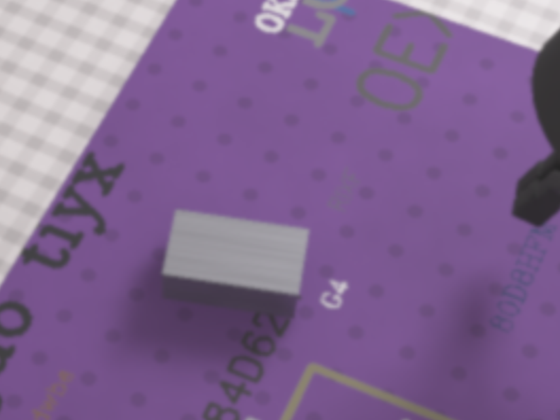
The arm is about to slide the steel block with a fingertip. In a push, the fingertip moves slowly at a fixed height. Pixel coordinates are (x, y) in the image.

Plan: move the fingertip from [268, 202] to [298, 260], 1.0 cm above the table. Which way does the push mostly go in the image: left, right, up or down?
down

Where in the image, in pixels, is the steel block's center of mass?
[234, 263]

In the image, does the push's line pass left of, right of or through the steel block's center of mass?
Right of it

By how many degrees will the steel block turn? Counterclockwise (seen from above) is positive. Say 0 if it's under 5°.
-32
